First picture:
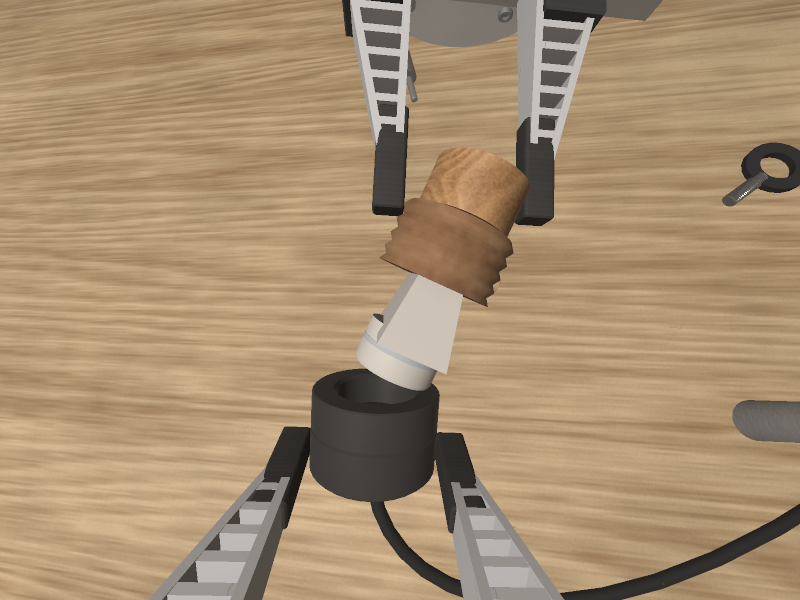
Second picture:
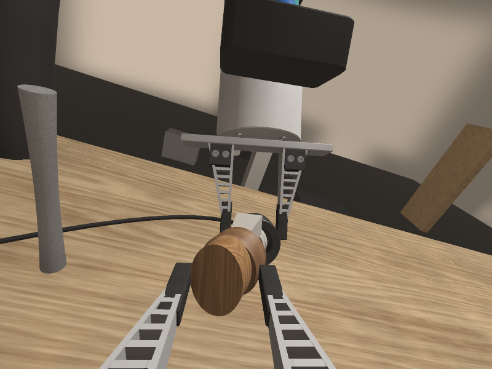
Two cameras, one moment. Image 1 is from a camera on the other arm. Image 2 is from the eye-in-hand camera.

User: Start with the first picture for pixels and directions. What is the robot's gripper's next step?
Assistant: Swing the held insert's back end 21.0° left, pivoting on its tip. Shift the held insert 4.1 mm left and 4.8 mm farther from the camera. Then guide it straight in.
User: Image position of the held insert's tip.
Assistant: x=391, y=370
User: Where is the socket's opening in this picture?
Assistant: x=376, y=387
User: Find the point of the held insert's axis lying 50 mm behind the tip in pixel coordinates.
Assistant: x=467, y=207
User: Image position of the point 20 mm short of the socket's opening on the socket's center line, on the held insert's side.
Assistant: x=380, y=321
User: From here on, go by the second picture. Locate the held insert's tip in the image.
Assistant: x=251, y=240
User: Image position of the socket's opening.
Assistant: x=255, y=243
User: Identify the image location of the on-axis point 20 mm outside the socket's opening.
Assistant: x=259, y=254
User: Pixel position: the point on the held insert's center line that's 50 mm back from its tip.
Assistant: x=223, y=271
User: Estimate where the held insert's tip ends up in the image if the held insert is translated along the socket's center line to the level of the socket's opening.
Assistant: x=250, y=237
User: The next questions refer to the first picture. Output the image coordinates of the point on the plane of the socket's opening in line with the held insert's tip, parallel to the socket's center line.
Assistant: x=390, y=394
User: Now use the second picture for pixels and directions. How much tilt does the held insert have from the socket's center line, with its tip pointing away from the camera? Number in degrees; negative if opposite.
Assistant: 6.5
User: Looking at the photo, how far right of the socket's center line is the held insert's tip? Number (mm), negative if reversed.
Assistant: -2.0
